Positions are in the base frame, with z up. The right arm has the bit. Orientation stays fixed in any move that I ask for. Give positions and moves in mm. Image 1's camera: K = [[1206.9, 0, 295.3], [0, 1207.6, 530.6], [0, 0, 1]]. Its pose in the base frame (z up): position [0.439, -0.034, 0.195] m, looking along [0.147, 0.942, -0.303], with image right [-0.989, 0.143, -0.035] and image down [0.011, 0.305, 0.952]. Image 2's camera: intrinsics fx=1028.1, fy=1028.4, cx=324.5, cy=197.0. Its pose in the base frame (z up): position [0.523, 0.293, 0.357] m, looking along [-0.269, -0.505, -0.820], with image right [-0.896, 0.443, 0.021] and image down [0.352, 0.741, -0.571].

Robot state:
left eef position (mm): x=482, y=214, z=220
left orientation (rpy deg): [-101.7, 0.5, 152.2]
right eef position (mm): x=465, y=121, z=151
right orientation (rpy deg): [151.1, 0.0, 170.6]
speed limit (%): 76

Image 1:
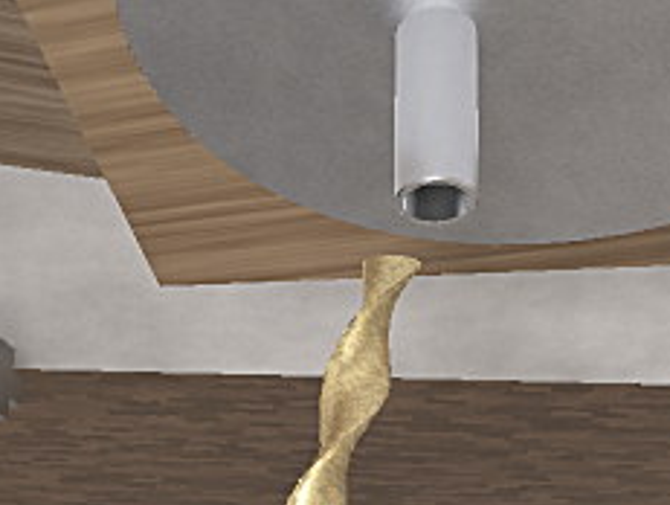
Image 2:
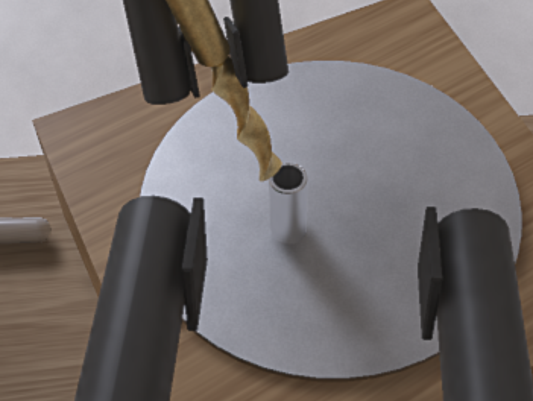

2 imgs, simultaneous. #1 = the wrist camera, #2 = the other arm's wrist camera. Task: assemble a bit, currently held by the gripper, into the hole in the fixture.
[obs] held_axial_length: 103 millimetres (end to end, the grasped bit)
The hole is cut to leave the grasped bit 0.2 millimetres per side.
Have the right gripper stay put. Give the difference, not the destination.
x=0, y=0, z=0
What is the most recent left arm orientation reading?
[-101.7, 0.5, 152.2]
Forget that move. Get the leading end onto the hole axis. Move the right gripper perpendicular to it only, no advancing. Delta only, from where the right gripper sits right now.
x=-6, y=-1, z=0
